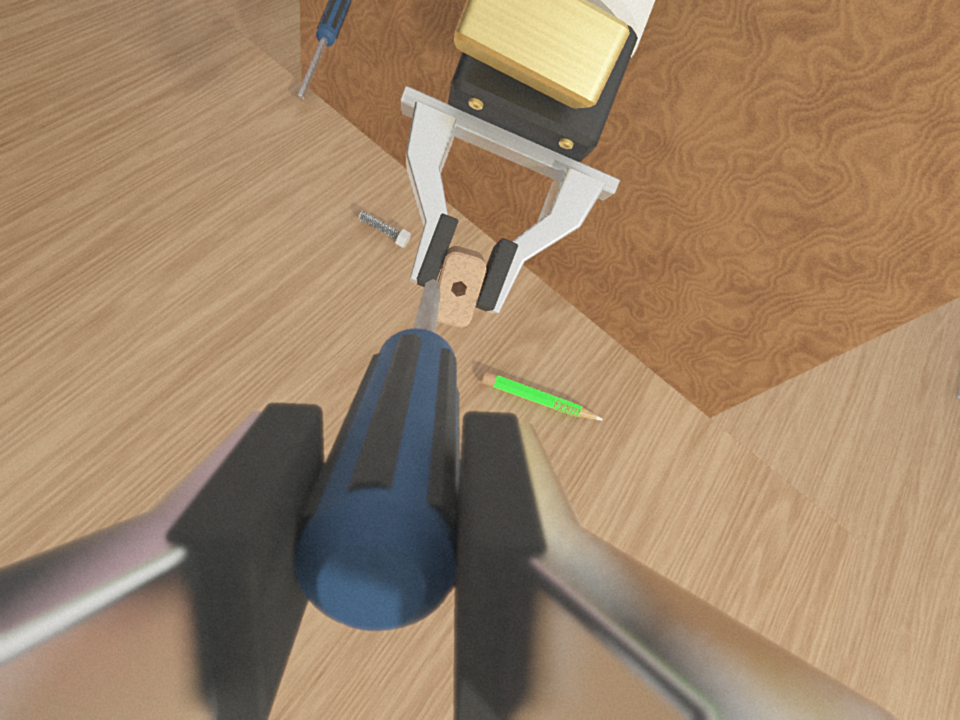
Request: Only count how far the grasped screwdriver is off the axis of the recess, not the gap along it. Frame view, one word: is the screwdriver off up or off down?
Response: up

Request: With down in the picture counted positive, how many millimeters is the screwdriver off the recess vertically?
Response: -3 mm

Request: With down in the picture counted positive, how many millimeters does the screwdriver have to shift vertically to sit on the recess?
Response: 3 mm

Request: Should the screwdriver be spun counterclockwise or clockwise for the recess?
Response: Clockwise

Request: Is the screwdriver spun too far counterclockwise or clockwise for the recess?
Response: Counterclockwise

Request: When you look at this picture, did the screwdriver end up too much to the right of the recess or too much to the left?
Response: left

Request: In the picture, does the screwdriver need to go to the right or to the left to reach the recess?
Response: It needs to go to the right.
